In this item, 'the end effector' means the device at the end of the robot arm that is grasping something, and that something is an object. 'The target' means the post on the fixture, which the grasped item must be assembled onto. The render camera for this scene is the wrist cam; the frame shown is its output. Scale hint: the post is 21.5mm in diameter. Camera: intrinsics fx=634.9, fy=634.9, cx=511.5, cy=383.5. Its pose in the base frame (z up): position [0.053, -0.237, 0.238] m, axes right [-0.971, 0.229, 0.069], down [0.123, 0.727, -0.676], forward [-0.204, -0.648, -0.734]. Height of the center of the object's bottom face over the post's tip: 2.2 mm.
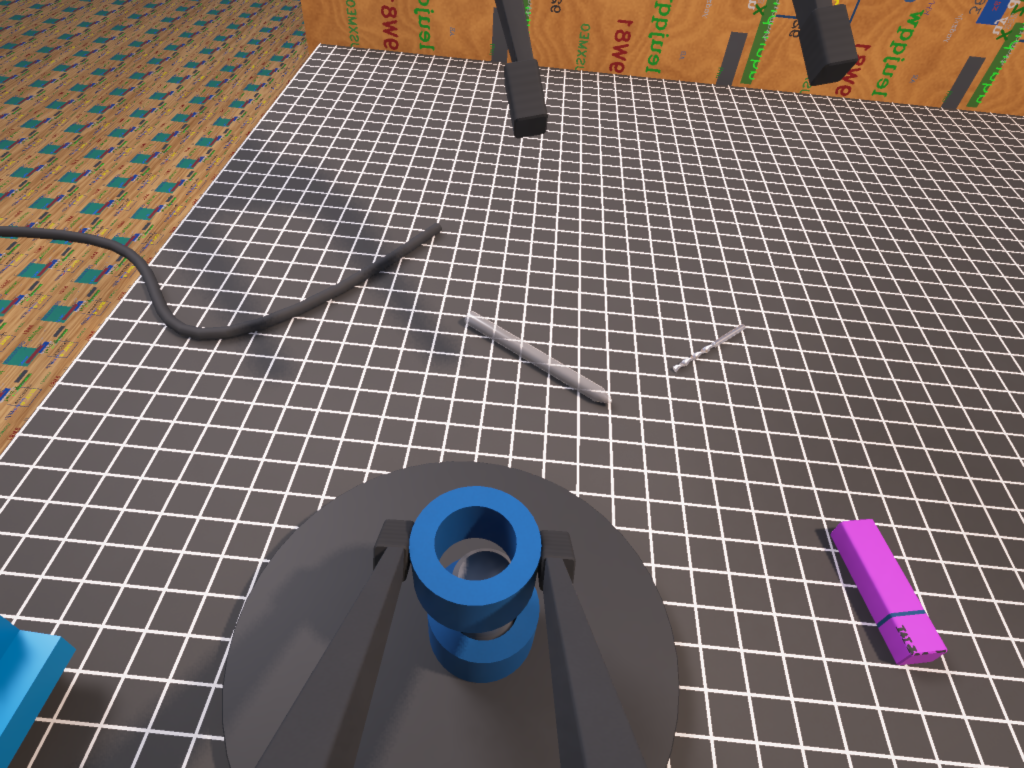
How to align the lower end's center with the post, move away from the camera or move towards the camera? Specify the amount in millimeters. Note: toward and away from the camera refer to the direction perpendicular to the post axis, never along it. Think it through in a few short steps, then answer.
Lower end at [474, 572], post at [486, 576]
Gap along the axis ≈ 2.2 mm
Pushed straight on, it lands at [474, 575]
Its miss has a component of 0.1 px away from the camera
Scale that way ≈ 3.02 px/mm
Offset = 0.1 / 3.02 = 0.0 mm
Answer: 0.0 mm
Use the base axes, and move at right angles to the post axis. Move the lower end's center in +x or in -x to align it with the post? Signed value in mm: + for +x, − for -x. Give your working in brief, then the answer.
Move right ≈ 3.6 mm, along [-0.97, 0.26, 0.00]
Move away from the camera ≈ 0.0 mm, along [-0.26, -0.97, 0.00]
x: 3.6 × -0.97 + 0.0 × -0.26 = -3.5 mm
Answer: -3.5
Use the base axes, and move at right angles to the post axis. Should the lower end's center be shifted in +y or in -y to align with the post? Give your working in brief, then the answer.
Move right ≈ 3.6 mm, along [-0.97, 0.26, 0.00]
Move away from the camera ≈ 0.0 mm, along [-0.26, -0.97, 0.00]
y: 3.6 × 0.26 + 0.0 × -0.97 = 0.9 mm
Answer: +y
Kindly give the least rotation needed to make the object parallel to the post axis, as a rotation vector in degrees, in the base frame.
[0, -1, 0]
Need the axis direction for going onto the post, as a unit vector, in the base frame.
[0.00, 0.00, -1.00]
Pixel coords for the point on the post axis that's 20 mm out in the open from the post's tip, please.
[488, 545]
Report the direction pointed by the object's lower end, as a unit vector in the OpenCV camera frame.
[-0.05, 0.68, 0.74]
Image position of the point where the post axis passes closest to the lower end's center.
[486, 573]
